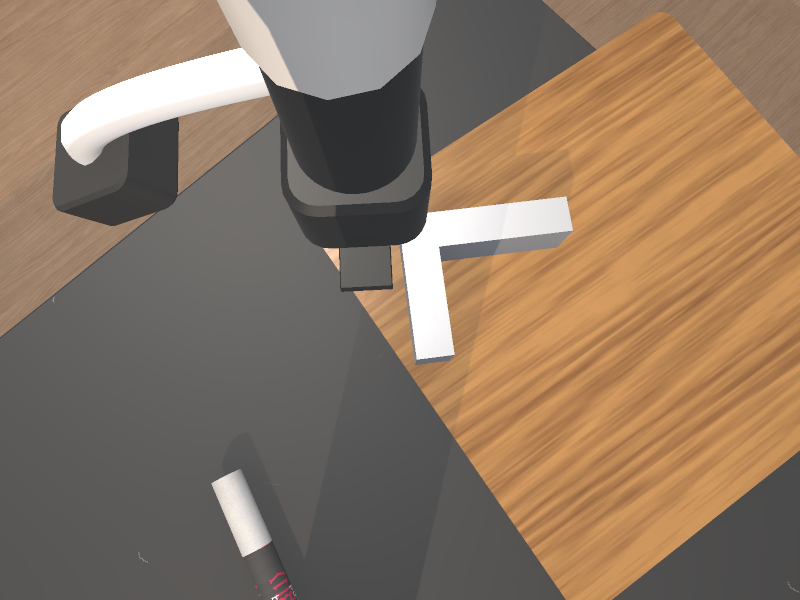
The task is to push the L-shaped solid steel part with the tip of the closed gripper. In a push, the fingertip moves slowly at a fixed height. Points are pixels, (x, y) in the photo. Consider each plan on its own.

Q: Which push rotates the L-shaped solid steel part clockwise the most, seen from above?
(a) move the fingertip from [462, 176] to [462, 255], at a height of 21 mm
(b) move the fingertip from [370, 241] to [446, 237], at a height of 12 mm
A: (b)
